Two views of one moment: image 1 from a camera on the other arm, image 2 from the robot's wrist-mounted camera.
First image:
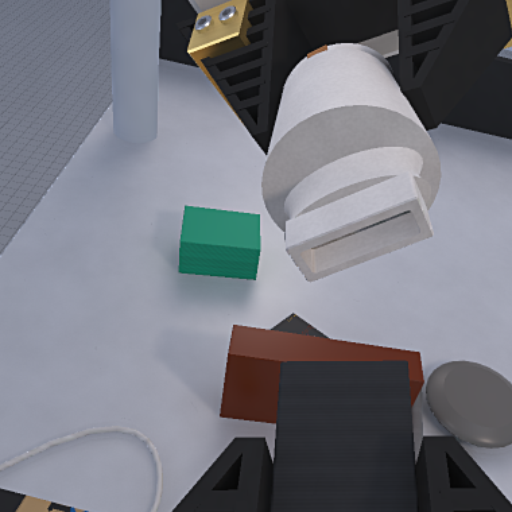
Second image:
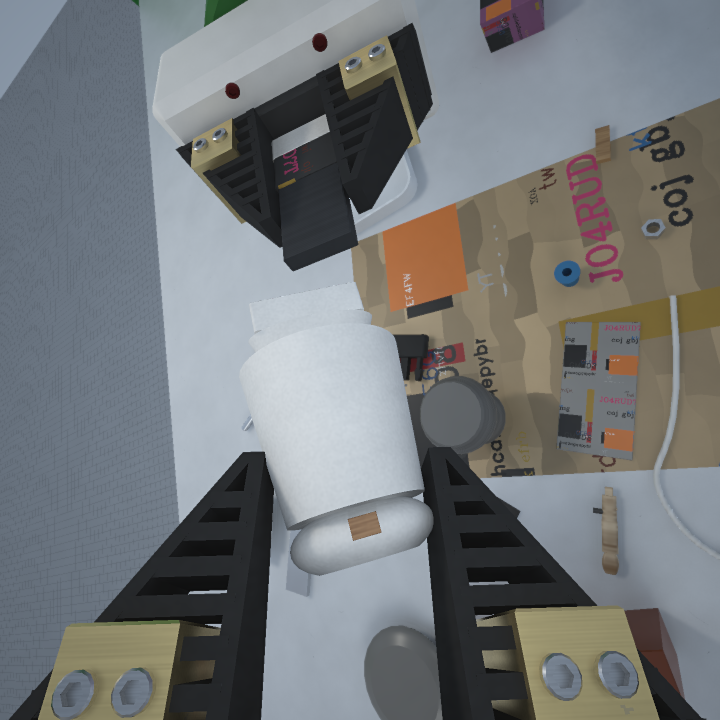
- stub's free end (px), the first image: (344, 369)
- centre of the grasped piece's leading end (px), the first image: (360, 243)
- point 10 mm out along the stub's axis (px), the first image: (344, 322)
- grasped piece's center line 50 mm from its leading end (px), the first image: (340, 110)
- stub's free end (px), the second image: (320, 252)
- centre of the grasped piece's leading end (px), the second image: (304, 302)
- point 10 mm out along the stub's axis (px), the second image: (324, 278)
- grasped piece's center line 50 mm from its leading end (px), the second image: (354, 498)
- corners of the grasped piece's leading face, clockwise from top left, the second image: (248, 302), (355, 280), (354, 302), (256, 323)
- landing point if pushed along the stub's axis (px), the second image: (298, 238)
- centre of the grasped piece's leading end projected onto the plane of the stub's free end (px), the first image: (362, 345)
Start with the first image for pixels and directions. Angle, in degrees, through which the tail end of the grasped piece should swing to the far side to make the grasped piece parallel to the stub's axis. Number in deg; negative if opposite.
-7
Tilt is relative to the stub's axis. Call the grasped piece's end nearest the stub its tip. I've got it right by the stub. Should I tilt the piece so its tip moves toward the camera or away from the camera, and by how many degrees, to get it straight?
Tip away from the camera, 7°
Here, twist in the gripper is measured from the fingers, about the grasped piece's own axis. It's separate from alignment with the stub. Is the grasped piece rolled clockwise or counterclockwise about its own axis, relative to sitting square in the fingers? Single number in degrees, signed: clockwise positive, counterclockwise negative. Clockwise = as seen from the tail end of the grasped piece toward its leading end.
1
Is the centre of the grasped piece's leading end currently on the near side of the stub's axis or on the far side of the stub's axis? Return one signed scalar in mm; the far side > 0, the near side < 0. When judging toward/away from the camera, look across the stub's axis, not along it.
-8
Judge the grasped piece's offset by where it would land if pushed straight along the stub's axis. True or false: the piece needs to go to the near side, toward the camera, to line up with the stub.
False
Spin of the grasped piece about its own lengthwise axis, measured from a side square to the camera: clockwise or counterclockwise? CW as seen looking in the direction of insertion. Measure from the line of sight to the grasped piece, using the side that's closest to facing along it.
clockwise
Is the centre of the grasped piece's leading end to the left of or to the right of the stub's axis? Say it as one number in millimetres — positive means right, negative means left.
3
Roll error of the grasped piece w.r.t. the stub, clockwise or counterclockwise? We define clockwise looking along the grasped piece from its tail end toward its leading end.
clockwise
